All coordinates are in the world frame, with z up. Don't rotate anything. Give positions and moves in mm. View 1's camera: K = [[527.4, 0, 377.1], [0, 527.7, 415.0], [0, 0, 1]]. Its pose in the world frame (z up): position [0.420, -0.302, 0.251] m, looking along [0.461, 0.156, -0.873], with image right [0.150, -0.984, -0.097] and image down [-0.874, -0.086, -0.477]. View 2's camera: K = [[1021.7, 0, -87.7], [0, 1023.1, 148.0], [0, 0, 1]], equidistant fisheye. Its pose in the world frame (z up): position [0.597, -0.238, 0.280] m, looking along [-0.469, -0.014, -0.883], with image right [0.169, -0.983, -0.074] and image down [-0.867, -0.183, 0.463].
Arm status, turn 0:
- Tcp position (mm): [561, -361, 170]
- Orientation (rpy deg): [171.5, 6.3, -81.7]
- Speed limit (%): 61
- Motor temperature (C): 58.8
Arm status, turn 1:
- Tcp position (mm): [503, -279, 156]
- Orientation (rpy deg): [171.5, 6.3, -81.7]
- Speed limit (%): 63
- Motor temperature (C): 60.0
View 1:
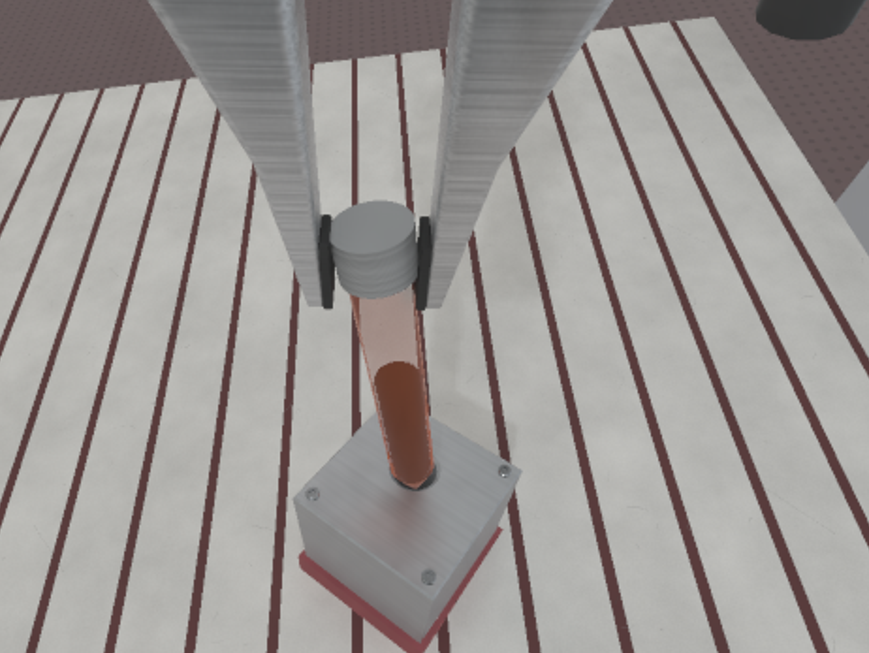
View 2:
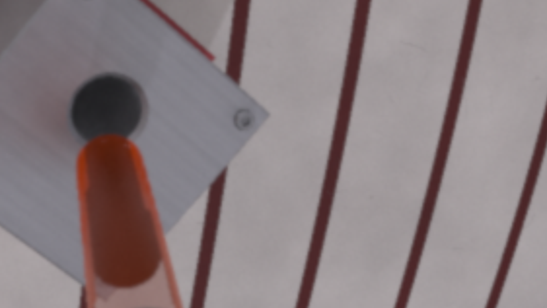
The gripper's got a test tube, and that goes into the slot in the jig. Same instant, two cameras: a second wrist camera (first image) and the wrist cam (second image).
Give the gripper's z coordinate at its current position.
156 mm
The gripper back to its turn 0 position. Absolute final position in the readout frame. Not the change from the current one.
[561, -361, 170]
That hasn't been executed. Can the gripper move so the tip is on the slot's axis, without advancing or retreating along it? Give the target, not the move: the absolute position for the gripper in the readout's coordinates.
[511, -278, 155]
